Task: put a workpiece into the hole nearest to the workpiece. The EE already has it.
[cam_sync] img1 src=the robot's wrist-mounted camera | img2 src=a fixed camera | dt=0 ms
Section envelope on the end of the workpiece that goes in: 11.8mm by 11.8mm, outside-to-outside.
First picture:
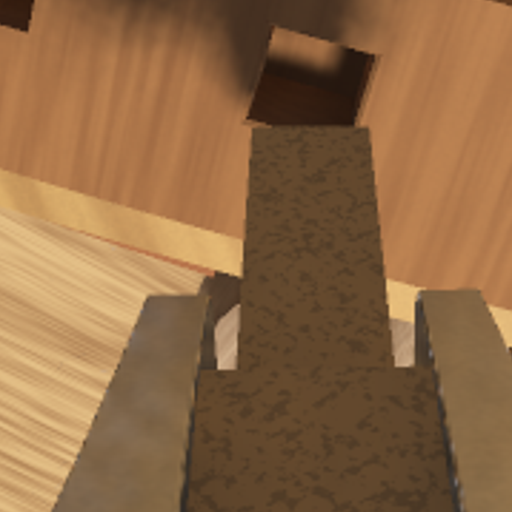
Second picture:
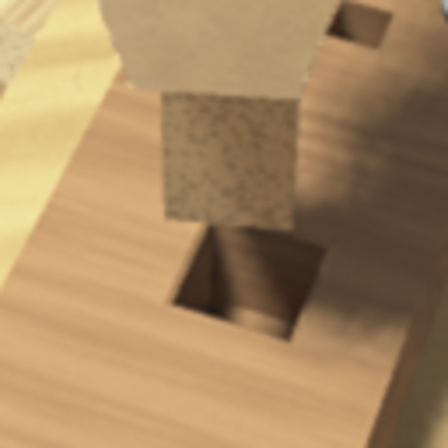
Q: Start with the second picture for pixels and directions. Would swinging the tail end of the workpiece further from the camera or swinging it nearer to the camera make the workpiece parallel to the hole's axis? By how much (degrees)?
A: 6° further

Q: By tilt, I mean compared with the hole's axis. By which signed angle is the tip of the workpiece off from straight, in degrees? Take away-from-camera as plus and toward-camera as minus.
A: +6°

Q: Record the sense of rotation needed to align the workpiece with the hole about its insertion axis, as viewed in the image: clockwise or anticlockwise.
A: clockwise

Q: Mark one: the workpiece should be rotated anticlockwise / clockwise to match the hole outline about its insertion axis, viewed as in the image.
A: clockwise

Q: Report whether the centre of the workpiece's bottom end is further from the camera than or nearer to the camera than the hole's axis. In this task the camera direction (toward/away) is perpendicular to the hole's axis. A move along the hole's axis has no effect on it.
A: nearer

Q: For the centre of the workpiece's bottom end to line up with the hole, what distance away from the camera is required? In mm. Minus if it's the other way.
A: 2
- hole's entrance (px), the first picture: (309, 89)
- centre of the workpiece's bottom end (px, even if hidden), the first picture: (311, 173)
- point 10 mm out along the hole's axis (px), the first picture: (299, 128)
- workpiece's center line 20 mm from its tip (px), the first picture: (313, 285)
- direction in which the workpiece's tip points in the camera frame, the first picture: [-0.10, -0.40, 0.91]
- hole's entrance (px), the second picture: (251, 272)
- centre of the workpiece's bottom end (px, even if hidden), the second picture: (232, 175)
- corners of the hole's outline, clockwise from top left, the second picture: (213, 209), (329, 244), (290, 338), (170, 300)
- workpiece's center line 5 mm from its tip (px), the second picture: (233, 143)
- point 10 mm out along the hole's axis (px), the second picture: (255, 204)
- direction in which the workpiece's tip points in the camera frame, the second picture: [0.00, 0.72, 0.69]
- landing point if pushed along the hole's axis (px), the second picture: (226, 285)
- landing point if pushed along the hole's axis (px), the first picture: (325, 107)
